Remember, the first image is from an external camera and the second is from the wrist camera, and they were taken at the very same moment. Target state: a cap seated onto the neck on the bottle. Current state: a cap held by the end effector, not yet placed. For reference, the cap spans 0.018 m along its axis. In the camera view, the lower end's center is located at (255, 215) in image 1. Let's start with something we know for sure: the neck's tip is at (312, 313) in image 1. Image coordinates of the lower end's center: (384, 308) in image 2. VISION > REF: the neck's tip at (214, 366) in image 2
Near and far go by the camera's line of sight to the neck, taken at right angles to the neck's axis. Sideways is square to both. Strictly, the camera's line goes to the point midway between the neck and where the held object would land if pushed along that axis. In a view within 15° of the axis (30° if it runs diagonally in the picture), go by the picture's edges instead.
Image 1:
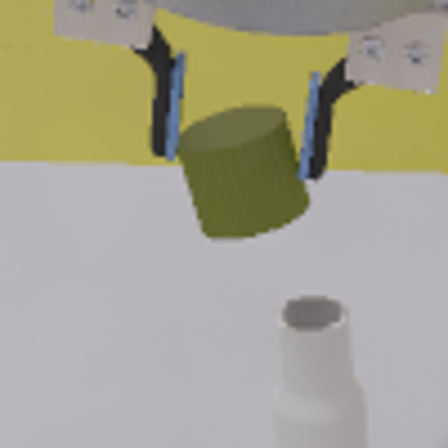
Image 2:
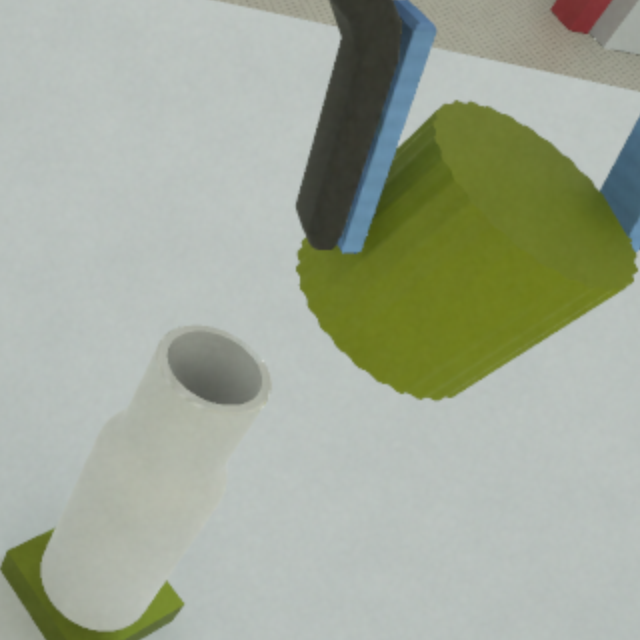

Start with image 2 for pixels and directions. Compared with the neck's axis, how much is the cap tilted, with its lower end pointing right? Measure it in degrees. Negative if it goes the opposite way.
-14

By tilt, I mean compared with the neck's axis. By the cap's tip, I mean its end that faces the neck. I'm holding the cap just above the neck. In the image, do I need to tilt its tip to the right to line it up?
Yes
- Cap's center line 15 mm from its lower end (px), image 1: (234, 143)
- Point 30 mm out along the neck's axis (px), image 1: (301, 176)
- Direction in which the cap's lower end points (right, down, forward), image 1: [0.21, 0.84, 0.50]
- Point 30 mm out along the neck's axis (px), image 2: (329, 163)
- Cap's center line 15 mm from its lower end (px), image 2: (505, 213)
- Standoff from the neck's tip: 18.2 mm
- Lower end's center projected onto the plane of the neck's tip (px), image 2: (305, 417)
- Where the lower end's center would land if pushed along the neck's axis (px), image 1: (263, 296)
